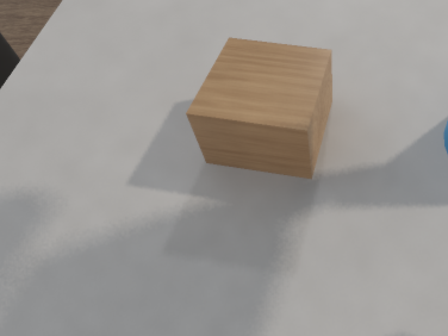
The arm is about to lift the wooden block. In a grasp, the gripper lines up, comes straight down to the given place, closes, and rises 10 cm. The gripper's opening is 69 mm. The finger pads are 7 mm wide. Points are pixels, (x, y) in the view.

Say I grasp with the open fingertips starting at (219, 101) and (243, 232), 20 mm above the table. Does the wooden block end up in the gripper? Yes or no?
No
